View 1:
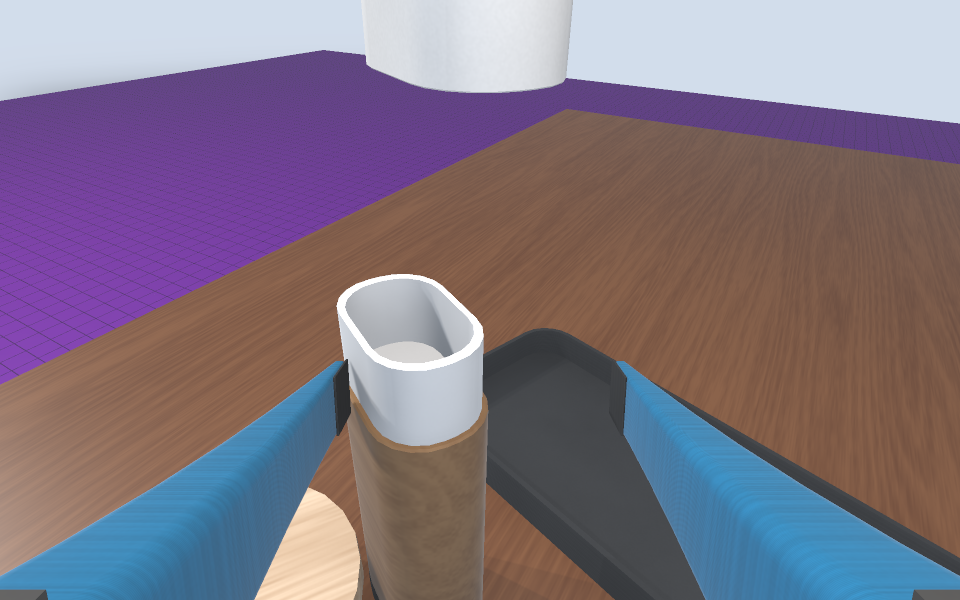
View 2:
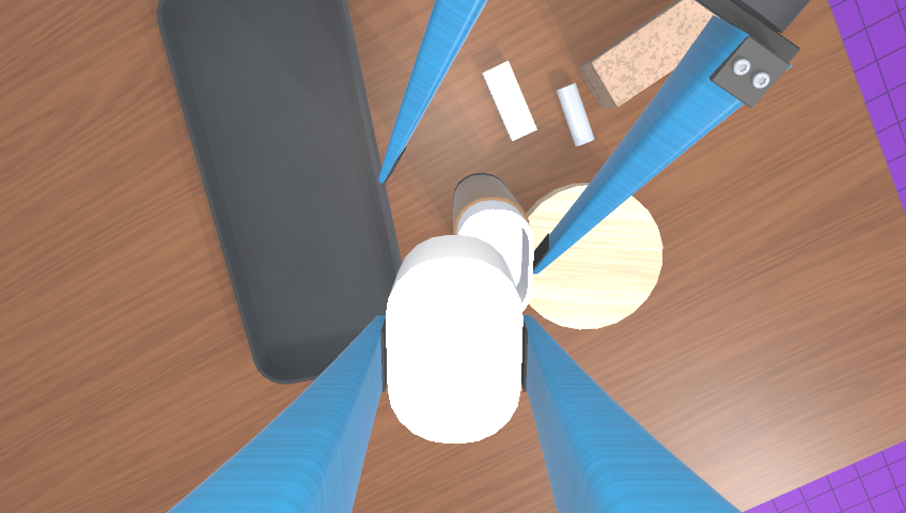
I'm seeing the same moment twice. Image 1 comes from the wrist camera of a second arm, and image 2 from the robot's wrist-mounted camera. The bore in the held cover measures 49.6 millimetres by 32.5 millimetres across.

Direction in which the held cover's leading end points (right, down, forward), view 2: [0.00, -0.23, 0.97]
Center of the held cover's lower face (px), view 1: (461, 70)
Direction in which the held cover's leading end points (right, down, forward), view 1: [-0.02, 0.85, 0.52]
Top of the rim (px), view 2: (495, 267)
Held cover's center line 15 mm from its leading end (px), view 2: (454, 335)
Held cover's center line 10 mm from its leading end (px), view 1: (461, 21)
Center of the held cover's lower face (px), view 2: (454, 317)

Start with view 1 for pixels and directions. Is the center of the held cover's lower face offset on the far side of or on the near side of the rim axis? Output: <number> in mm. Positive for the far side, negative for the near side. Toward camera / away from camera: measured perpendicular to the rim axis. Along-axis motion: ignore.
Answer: +7

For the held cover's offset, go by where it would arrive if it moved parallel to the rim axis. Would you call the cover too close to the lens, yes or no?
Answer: No

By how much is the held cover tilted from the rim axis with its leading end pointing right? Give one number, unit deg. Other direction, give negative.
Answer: 0.0
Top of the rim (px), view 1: (407, 316)
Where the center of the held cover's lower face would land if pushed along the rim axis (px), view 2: (454, 266)
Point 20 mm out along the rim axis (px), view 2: (498, 280)

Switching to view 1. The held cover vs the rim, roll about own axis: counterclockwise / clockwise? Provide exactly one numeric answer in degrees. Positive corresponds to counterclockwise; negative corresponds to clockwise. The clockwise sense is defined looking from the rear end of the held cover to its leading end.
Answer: +0.6

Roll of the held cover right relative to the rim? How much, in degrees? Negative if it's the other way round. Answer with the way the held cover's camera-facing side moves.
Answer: +0.6
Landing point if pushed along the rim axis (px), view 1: (461, 300)

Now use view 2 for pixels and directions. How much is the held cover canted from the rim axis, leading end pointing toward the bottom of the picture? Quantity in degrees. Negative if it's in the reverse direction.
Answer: 0.0
